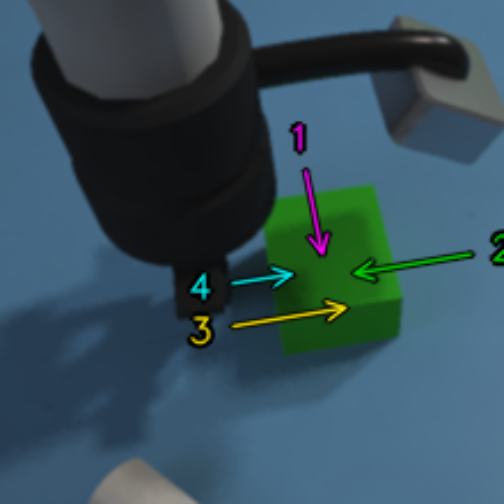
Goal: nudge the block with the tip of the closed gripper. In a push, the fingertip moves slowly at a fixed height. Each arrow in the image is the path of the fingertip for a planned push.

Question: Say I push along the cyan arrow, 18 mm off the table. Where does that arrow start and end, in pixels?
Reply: From (231, 283) to (291, 274)

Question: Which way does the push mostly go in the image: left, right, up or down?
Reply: right

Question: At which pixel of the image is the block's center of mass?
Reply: (329, 269)

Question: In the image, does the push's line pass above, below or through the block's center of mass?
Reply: Through it

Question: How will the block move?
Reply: It slides along with almost no turn.
